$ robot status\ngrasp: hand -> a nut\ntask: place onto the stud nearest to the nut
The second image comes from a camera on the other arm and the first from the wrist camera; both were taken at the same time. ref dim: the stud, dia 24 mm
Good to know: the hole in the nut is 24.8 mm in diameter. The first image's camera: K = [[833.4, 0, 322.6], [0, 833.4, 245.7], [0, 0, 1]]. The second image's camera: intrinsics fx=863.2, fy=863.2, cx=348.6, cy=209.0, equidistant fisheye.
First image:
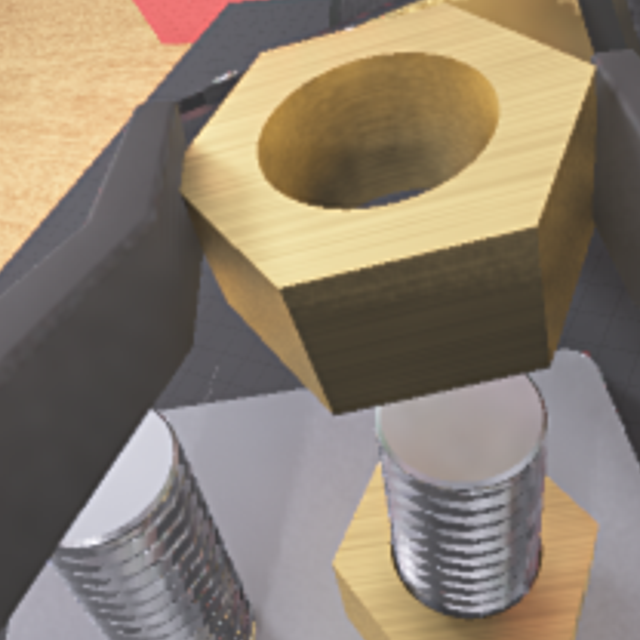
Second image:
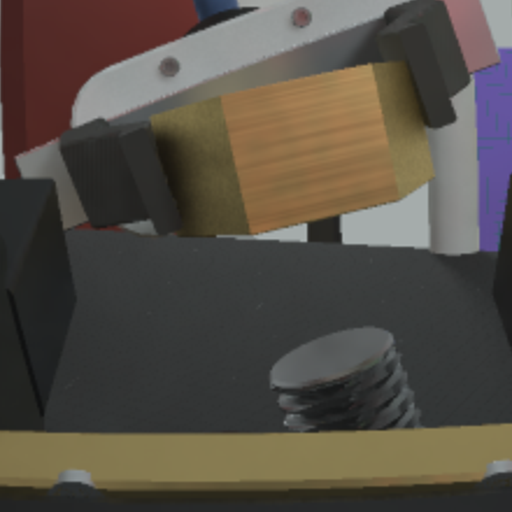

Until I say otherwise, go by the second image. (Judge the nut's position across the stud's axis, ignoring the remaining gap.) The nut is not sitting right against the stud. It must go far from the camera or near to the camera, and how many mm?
Far from the camera, by 2.9 mm.
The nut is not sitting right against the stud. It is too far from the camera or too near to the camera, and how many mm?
Too near to the camera, by 2.9 mm.
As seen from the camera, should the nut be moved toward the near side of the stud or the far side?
far
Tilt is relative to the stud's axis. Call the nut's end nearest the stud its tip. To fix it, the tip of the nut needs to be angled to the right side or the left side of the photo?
It needs to be angled to the right side.
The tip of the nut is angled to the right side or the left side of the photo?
It is angled to the left side.
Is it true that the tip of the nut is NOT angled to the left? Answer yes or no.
no
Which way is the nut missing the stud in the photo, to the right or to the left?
It's missing it to the right.
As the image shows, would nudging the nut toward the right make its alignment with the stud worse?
Yes
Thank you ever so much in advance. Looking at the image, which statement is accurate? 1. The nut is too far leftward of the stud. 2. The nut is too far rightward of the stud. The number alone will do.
2
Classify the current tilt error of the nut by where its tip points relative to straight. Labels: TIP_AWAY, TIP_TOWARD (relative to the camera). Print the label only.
TIP_TOWARD
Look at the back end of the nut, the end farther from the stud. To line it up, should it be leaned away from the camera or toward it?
Toward it
